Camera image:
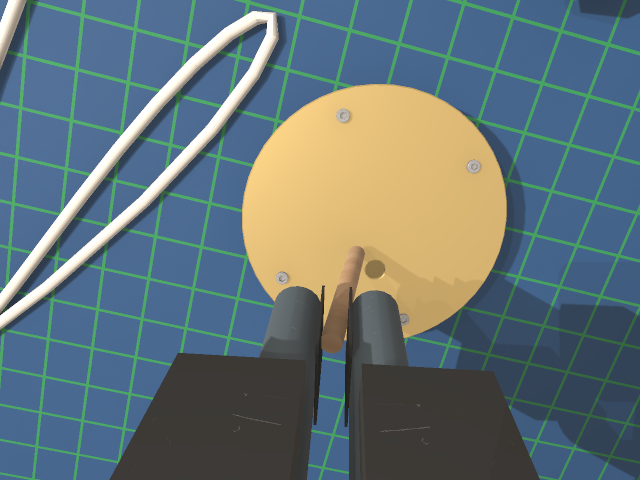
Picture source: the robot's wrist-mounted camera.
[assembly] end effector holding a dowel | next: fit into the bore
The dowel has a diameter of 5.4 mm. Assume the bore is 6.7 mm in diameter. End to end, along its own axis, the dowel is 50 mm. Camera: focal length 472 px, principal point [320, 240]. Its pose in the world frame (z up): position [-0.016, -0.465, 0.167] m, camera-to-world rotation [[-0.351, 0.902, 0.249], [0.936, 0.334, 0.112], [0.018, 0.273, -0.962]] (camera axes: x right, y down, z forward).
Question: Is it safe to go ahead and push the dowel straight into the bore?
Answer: No. Swing the dowel's back end 14° right and 3° towards the camera, pivoting on its tip. Move the dowel 4.1 mm right and 9.5 mm away from the camera. Then guide it straight in.
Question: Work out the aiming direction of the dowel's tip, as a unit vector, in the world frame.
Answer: [-0.19, 0.15, -0.97]
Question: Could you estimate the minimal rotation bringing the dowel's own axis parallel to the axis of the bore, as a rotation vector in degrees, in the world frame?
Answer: [-8, -11, 0]
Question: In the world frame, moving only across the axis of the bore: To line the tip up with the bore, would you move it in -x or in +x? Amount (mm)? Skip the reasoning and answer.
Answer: 4.6 mm +x
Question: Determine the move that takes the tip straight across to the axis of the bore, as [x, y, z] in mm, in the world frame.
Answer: [4.6, 9.3, 0.0]
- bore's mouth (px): [375, 269]
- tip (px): [356, 253]
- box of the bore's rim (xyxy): [365, 260, 385, 279]
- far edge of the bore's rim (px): [378, 278]
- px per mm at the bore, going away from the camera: 2.8
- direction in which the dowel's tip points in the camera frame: [0.19, -0.39, 0.90]
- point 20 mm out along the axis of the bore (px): [384, 292]
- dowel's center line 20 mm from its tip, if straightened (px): [363, 274]
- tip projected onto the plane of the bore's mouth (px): [355, 248]
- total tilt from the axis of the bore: 14°
